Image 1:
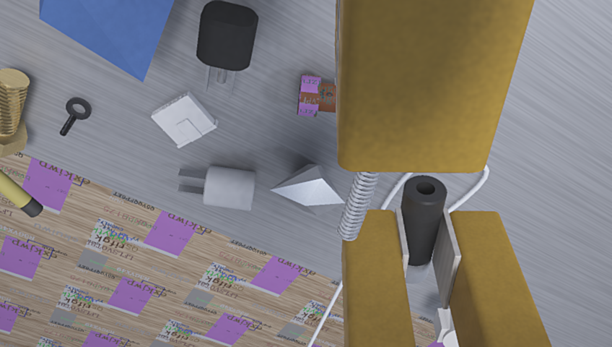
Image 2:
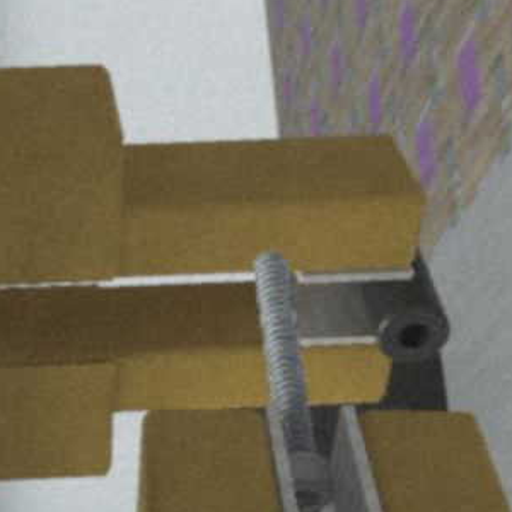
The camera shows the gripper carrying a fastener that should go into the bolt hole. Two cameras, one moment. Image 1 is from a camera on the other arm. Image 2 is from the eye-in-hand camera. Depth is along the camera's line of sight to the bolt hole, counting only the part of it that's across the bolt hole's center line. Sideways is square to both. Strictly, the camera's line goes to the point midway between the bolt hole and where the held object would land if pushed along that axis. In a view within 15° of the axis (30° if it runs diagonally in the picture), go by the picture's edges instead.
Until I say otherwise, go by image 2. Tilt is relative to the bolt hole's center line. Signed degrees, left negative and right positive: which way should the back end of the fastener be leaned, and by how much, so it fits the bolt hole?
+4°

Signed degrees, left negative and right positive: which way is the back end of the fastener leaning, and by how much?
-4°

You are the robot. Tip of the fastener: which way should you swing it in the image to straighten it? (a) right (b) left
b

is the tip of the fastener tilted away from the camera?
no

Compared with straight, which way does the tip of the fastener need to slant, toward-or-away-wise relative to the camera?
Away from the camera

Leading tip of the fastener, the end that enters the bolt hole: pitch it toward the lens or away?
Away

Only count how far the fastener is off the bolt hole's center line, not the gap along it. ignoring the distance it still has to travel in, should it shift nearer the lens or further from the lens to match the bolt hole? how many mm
further from the lens, 25 mm

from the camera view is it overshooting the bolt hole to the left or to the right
to the left

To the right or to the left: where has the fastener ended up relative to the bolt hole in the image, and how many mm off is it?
To the left, 14 mm
